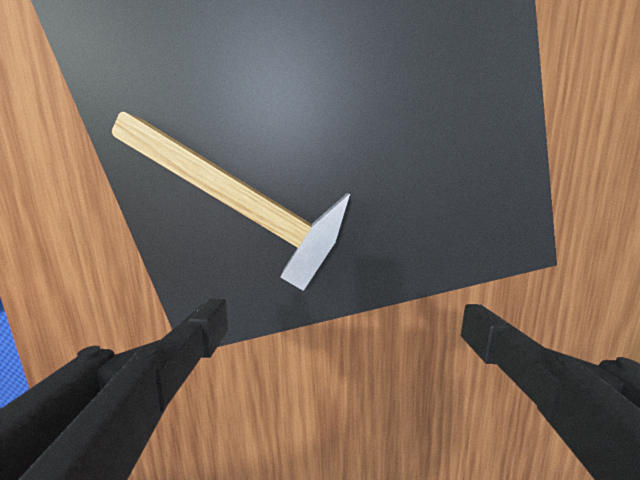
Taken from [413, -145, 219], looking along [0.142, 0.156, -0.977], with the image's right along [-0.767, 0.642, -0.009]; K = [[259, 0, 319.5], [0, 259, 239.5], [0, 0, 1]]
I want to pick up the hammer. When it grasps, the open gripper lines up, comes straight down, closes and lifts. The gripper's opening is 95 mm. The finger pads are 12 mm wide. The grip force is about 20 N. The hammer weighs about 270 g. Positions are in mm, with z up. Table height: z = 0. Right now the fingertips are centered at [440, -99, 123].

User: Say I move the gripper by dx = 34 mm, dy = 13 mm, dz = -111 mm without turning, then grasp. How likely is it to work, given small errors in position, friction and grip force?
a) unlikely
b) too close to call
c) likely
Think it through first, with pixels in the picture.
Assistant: Open fingertips: [256, 285] and [367, 287]
Their height above the table: 11 mm
Way in: clear.
The fingers overlap it by 10 mm from their tips.
They meet a corner or a slope.
That's too steep for friction to hold.
Answer: a
